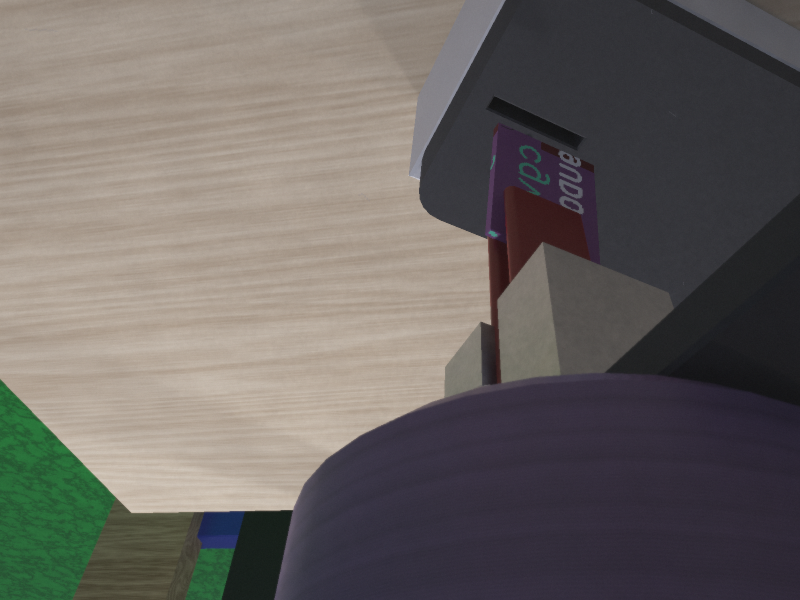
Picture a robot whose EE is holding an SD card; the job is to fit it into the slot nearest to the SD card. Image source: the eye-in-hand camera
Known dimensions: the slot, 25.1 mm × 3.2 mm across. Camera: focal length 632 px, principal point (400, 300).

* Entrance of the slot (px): (536, 123)
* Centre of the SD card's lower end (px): (544, 146)
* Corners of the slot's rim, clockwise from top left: (494, 97), (584, 138), (577, 148), (487, 108)
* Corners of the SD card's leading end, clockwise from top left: (498, 121), (593, 164), (587, 170), (493, 128)
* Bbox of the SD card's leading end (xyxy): [493, 121, 593, 170]
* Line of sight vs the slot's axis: 30°
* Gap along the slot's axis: 16.4 mm
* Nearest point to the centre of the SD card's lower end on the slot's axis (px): (542, 160)
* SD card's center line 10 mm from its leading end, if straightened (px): (548, 172)
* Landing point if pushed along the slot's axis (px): (538, 110)

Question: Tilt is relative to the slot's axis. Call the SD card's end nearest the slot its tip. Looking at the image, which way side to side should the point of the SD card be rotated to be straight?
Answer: Left

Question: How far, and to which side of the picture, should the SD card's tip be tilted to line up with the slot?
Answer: 6° to the left

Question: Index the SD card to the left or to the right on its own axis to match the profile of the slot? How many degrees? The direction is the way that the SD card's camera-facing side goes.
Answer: 0°

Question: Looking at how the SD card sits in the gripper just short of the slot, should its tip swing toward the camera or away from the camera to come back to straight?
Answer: Its tip should swing 6° away from the camera.

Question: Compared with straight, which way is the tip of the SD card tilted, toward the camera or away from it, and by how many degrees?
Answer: Toward the camera, 6°

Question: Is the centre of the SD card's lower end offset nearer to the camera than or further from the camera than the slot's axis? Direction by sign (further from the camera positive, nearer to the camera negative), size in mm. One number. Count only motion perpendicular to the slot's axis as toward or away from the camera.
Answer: -3.3

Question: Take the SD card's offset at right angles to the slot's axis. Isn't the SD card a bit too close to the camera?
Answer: Yes
